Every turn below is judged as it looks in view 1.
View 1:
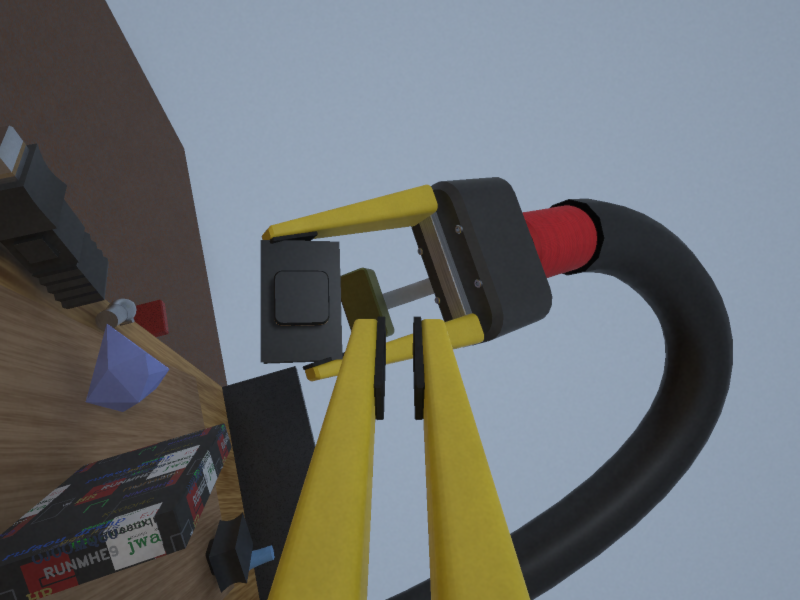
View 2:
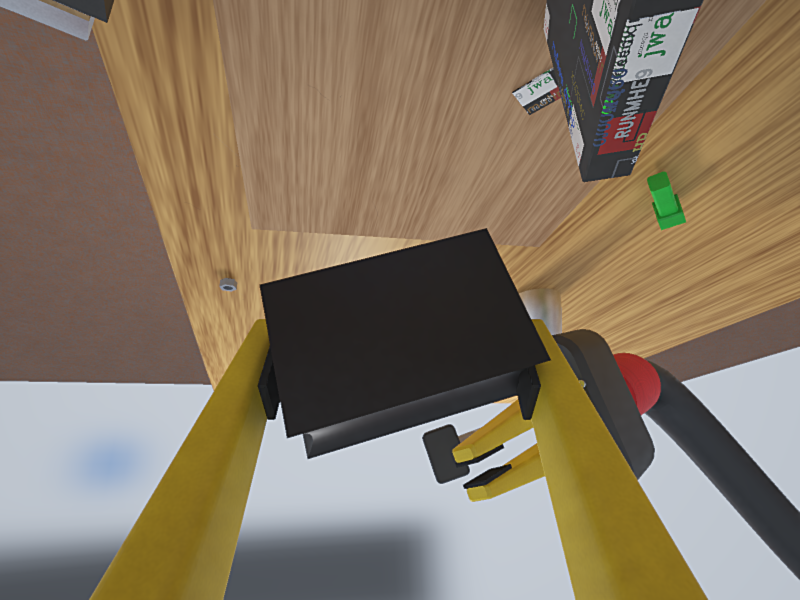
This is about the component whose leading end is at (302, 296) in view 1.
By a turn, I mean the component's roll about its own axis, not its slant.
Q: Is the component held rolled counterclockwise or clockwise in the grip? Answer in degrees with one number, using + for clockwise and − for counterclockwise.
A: 16.7

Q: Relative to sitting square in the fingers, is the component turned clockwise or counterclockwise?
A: Clockwise
